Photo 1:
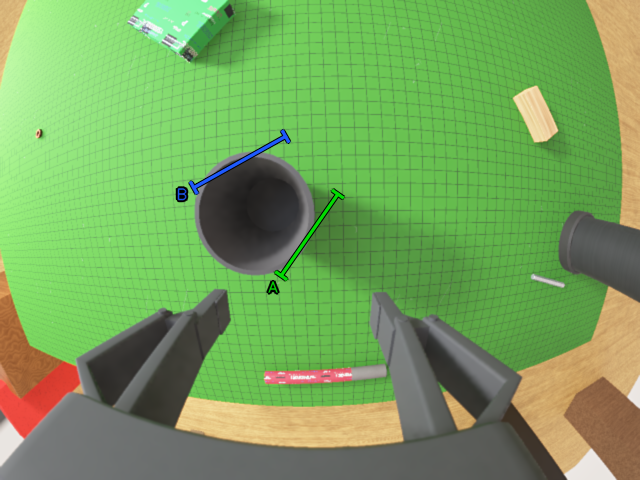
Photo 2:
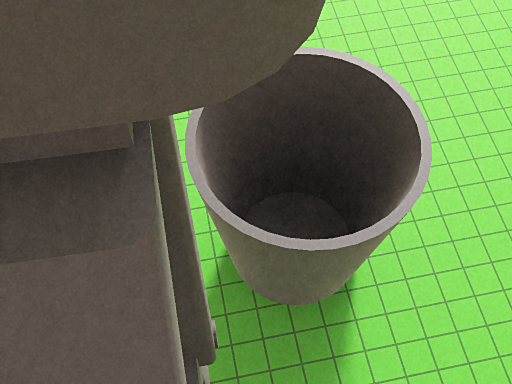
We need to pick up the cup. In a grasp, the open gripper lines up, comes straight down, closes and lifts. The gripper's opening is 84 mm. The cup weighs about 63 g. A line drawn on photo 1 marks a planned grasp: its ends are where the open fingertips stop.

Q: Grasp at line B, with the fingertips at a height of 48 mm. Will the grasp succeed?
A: No
